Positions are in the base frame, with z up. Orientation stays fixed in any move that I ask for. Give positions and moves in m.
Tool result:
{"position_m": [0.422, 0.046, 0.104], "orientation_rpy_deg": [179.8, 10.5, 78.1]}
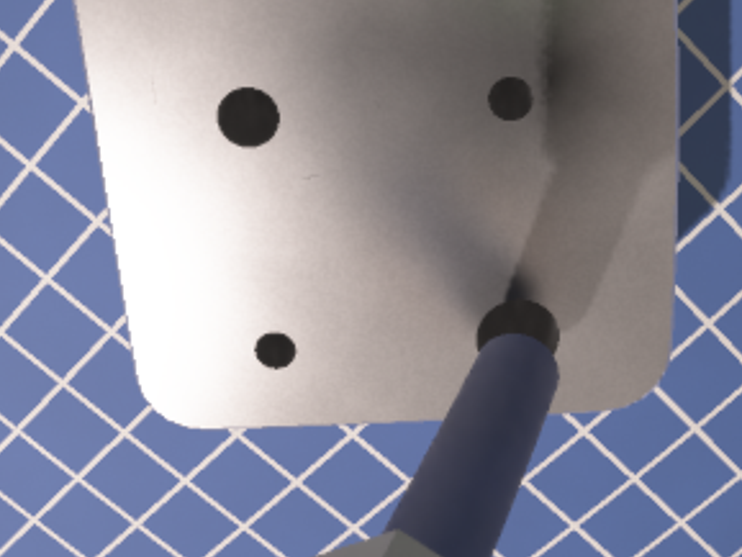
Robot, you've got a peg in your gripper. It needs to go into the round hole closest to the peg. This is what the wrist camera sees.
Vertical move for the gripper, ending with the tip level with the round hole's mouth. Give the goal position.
[0.422, 0.046, 0.090]

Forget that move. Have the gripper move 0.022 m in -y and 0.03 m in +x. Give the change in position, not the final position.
[0.030, -0.022, 0.000]
